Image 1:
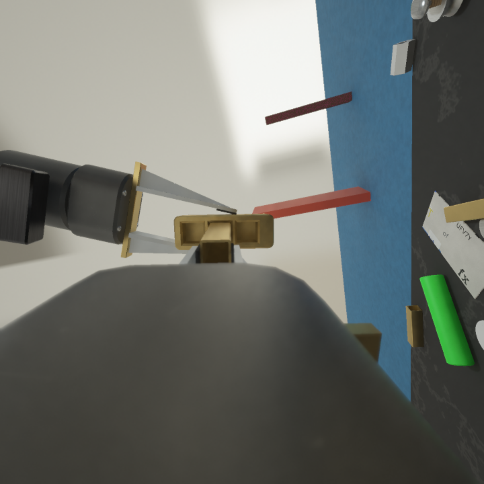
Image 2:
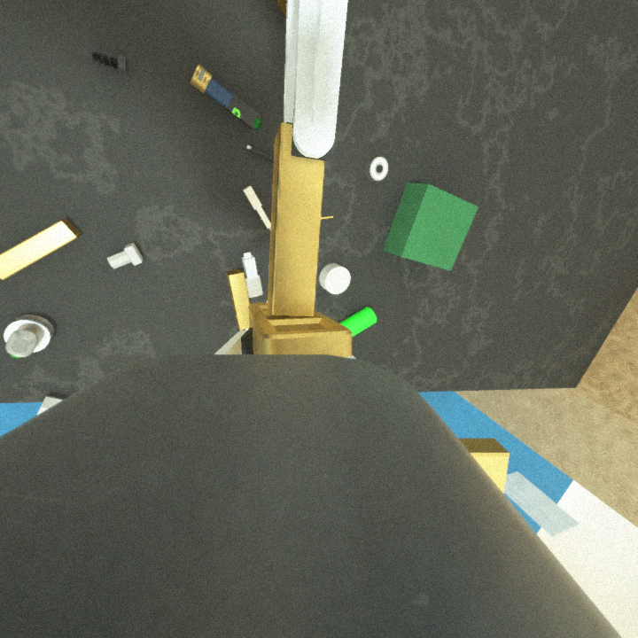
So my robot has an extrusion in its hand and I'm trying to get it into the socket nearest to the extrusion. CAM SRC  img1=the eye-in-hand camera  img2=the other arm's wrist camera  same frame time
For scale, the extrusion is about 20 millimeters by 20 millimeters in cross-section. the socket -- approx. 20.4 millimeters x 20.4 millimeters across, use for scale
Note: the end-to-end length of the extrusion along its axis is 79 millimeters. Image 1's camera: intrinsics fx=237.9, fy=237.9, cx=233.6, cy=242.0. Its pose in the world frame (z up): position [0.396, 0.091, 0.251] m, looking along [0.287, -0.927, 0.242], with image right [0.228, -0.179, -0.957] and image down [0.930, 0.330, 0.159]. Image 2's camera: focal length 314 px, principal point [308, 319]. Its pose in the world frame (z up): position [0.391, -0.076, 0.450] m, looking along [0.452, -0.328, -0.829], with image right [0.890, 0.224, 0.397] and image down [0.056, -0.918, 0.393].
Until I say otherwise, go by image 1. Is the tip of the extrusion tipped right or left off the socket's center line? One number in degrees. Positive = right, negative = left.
0.8
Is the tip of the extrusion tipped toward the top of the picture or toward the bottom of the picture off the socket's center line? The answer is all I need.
up
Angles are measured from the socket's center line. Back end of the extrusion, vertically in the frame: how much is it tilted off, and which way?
4.1°, down
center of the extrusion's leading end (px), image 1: [220, 233]
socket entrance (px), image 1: [220, 232]
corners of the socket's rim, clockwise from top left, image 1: [209, 222], [230, 222], [230, 243], [210, 243]
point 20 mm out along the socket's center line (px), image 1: [219, 235]
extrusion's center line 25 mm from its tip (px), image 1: [219, 238]
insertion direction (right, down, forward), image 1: [-0.03, -0.15, 0.99]
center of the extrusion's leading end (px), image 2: [289, 312]
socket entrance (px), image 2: [289, 314]
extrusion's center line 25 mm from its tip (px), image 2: [292, 259]
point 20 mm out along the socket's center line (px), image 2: [289, 272]
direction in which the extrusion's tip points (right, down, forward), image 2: [-0.07, 0.98, 0.17]
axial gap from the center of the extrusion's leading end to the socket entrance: 0.09 cm
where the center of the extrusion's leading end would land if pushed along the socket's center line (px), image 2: [289, 314]
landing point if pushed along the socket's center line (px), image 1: [220, 232]
